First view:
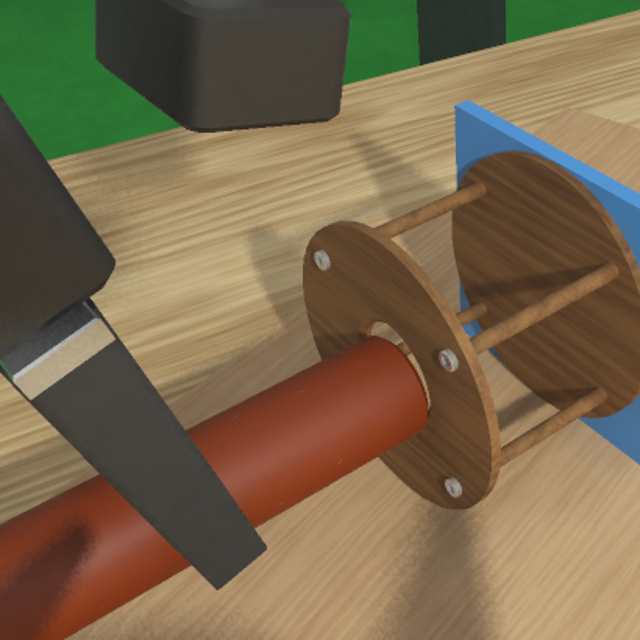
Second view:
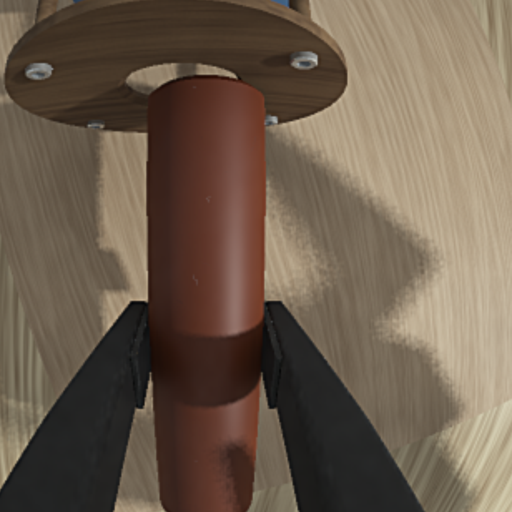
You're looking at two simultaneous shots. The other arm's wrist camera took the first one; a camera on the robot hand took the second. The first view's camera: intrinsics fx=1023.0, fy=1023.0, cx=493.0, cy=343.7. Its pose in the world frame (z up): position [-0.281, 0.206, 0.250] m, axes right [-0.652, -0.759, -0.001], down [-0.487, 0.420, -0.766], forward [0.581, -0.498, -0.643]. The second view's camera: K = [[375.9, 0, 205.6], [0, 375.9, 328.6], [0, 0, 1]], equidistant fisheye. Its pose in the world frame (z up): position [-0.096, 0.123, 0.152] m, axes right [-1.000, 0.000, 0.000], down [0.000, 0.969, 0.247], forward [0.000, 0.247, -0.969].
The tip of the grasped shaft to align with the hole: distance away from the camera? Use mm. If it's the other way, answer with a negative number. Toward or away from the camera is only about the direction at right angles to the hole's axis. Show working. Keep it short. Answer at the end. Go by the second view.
The second view: tip at (206, 94), hole at (181, 89)
The first view: tip at (399, 381), hole at (393, 372)
Let g be the gap along the axis, d the offset away from the second view's camera, and s the offset to the right in the second view
s ≈ 6.6 mm
In the second view it looks 1.3 mm out along the axis: 0.93 g + 0.38 d - 0.01 s = 1.3
In the first view it looks 3.3 mm across the axis (down is positive): 0.67 d + 0.75 s = 3.3
Solving: g = 2.5 mm, d = -2.5 mm
So: +2.5
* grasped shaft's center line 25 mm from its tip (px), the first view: (327, 421)
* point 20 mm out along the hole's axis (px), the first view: (337, 402)
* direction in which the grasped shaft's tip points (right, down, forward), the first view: [0.76, -0.42, 0.50]
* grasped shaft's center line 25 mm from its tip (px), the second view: (206, 180)
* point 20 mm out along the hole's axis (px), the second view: (181, 155)
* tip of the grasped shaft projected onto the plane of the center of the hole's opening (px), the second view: (206, 86)
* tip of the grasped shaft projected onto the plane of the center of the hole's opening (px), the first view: (406, 378)
